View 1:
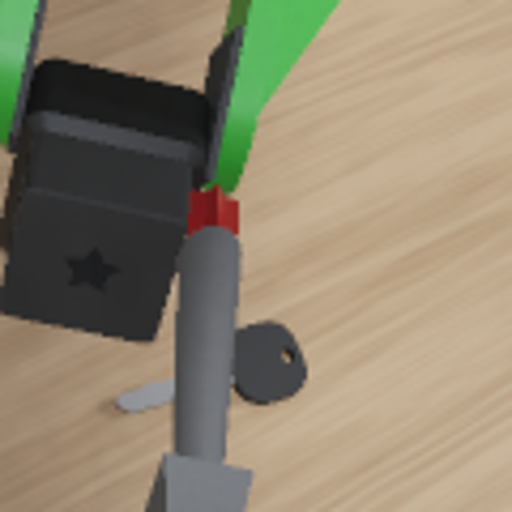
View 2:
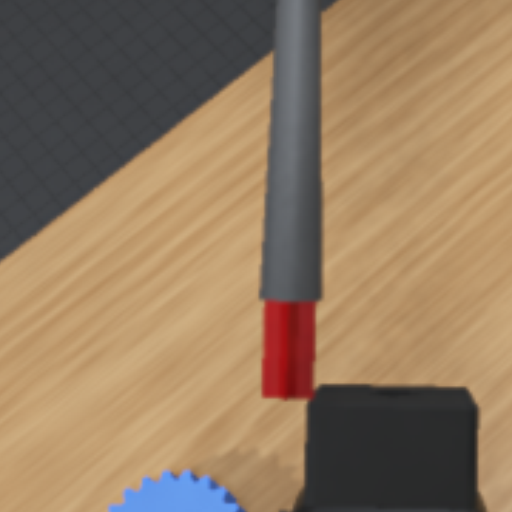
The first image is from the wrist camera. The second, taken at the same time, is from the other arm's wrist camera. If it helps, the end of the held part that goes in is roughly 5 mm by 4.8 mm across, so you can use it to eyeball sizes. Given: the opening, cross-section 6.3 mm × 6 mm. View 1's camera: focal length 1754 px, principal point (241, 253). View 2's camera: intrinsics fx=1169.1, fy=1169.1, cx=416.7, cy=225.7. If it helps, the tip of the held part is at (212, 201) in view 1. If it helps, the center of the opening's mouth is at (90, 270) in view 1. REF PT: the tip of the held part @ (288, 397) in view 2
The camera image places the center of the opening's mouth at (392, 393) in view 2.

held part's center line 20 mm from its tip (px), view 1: (205, 331)
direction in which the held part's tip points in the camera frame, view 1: [0.02, -0.62, 0.78]
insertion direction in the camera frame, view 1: [0.02, -0.62, 0.78]
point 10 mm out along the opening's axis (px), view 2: (395, 300)
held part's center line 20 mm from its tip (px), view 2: (294, 190)
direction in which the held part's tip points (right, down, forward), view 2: [-0.02, 1.00, -0.03]
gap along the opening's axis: 0.8 mm
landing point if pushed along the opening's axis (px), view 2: (288, 405)
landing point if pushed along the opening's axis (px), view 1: (213, 197)
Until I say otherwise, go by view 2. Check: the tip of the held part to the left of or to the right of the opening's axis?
left
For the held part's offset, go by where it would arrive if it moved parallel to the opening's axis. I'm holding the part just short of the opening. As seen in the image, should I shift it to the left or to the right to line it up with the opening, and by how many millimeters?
To the right, 10.6 mm
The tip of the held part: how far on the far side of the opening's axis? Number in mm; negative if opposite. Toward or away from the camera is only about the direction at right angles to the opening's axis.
-12.3
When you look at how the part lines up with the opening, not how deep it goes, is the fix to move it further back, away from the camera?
Yes
